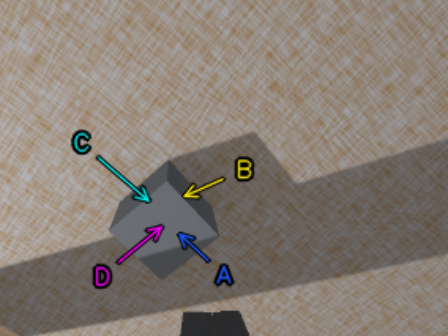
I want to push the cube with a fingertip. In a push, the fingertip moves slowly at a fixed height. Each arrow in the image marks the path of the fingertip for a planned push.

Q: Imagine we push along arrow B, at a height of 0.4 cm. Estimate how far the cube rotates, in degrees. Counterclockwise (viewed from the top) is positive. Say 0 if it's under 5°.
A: 0
